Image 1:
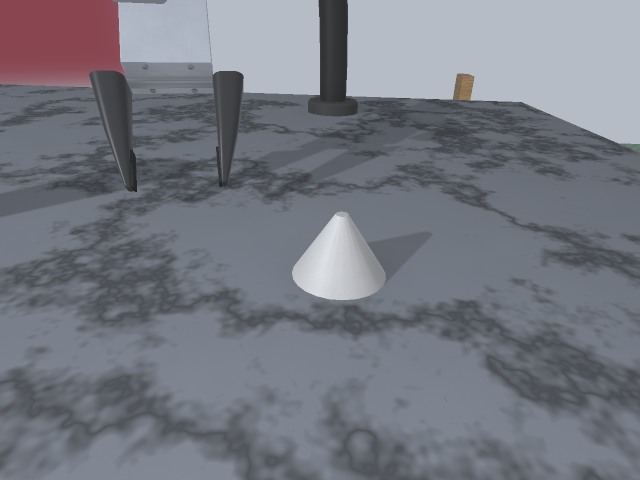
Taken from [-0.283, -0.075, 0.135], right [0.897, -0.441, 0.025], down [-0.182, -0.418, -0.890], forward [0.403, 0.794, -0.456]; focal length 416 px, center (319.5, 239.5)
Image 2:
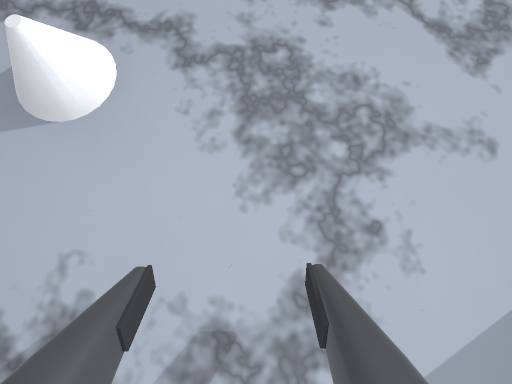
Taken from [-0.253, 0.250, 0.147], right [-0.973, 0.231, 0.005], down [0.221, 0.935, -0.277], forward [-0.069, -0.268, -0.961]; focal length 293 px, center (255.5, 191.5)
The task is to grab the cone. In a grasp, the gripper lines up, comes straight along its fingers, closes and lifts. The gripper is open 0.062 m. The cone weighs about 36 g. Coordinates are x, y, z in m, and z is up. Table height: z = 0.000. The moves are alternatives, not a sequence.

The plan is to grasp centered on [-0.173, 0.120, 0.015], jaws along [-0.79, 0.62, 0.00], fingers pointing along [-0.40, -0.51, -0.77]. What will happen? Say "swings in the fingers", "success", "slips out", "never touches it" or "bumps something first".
slips out

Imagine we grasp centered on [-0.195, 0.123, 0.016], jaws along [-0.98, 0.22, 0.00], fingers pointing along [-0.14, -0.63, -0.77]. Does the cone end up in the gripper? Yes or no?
No
